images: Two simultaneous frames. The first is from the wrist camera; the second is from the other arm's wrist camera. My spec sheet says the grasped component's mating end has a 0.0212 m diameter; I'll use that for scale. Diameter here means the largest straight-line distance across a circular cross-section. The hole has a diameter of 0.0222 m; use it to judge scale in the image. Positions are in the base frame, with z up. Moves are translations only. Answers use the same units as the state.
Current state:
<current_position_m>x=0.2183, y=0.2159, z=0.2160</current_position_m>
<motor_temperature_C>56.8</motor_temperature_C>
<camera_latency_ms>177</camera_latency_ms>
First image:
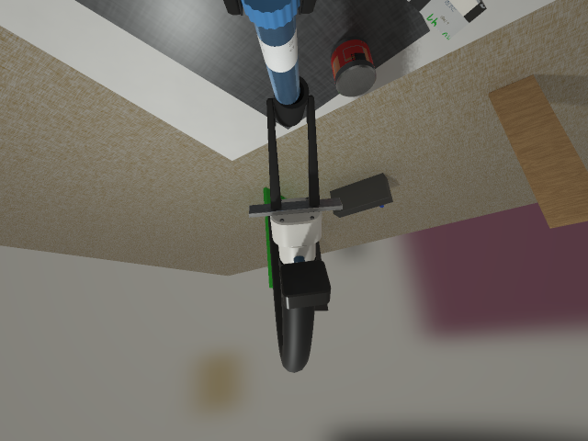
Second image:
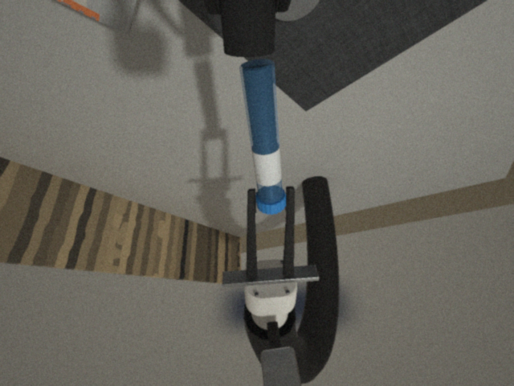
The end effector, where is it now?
x=0.2183, y=0.2159, z=0.2160
